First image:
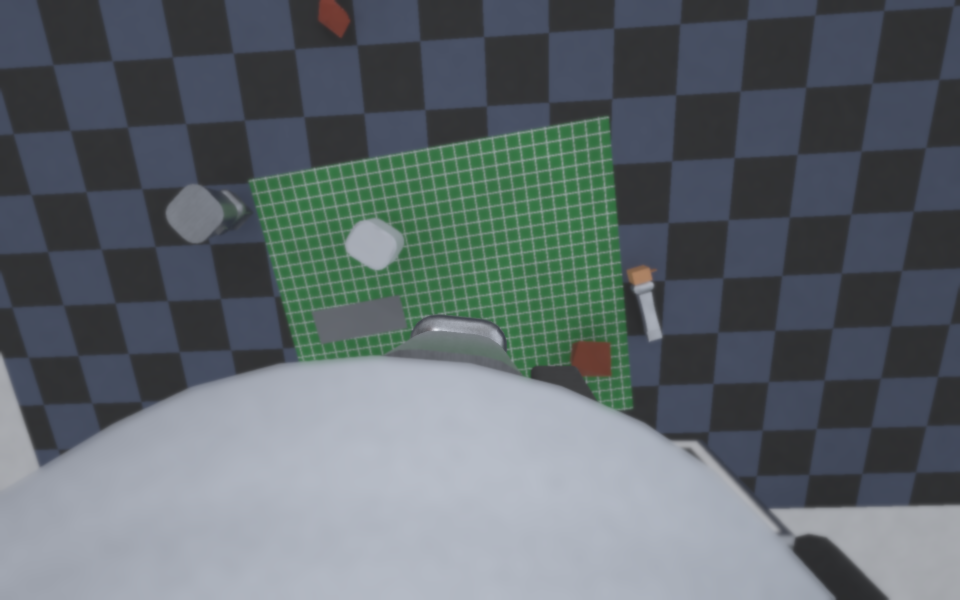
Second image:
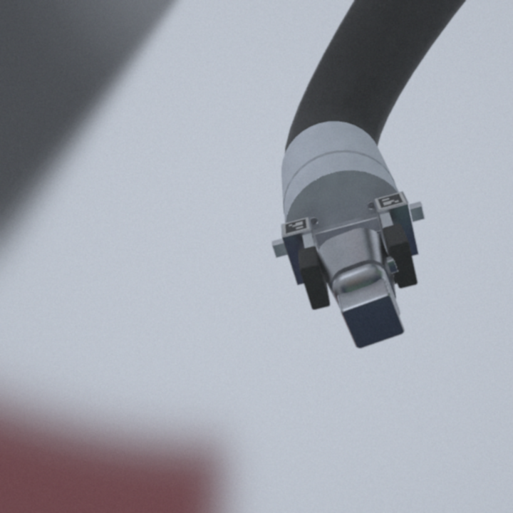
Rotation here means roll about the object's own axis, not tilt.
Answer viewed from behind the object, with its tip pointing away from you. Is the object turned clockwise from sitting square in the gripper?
yes
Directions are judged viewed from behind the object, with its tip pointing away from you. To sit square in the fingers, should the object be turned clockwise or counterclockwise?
counterclockwise
